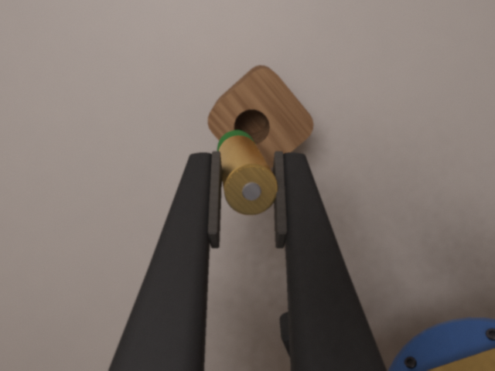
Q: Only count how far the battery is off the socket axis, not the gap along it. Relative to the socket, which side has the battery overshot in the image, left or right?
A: Left

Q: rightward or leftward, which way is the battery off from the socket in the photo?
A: leftward

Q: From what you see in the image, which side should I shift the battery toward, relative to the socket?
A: The right

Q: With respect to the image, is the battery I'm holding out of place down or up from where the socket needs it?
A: down

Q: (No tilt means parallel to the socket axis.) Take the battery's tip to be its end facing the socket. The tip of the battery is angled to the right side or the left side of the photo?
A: It is angled to the left side.

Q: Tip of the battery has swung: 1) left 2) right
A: 1

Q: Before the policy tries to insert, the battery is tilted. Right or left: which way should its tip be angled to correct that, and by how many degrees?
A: Right, 6 degrees
